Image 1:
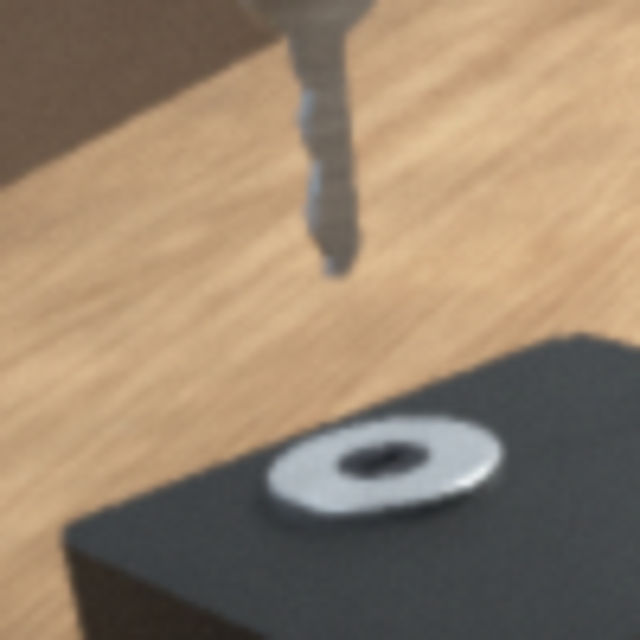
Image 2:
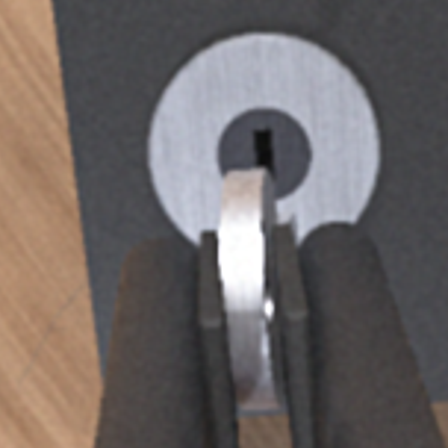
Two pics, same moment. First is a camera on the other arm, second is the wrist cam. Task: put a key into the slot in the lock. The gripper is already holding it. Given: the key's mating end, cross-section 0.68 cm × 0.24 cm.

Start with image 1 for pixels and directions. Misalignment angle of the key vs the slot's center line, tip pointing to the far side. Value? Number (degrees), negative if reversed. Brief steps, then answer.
If it were straight, the key would be seen about 74° from end-on
It's seen about 81° from end-on
Its back end leans 81 - 74 = 7° to the far side, so its tip points to the near side
Final answer: -7
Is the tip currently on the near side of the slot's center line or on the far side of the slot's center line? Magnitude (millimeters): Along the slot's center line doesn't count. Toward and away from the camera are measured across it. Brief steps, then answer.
Tip at x=336, y=277, slot at x=383, y=460
Gap along the axis ≈ 26.7 mm
Pushed straight in, it lands at x=366, y=476
Its miss has a component of 13.5 px to the near side
Scale that way ≈ 2.72 px/mm
Offset = 13.5 / 2.72 = 5.0 mm
Final answer: Near side, 5.0 mm
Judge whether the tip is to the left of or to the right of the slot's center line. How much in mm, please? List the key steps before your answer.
Tip at x=336, y=277, slot at x=383, y=460
Gap along the axis ≈ 26.7 mm
Pushed straight in, it lands at x=366, y=476
Its miss has a component of 19.7 px left
Scale that way ≈ 7.69 px/mm
Offset = 19.7 / 7.69 = 2.6 mm
Final answer: Left, 2.6 mm
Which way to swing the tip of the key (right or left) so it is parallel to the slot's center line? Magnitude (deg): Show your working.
Tip at x=336, y=277
30 mm back along its center line: x=314, y=29
If it were straight, that would be at x=299, y=35
The difference has a component of 15.5 px right
At about 8.35 px/mm, that's 15.5 / 8.35 = 1.9 mm
Its back end leans asin(1.9 / 30) = 4° that way, so its tip points left
Final answer: Right, 4°
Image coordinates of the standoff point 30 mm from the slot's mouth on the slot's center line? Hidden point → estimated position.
x=351, y=238
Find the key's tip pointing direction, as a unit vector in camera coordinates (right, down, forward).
[0.07, 0.95, 0.30]
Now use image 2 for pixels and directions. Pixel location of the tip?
x=288, y=237
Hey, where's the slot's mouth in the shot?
x=264, y=155
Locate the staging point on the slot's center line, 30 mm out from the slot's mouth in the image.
x=261, y=204
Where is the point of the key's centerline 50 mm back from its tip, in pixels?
x=243, y=310
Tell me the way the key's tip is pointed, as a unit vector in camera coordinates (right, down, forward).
[0.10, -0.26, 0.96]
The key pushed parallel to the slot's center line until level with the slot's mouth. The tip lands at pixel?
x=287, y=190
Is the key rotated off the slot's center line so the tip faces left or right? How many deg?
Right, 5°
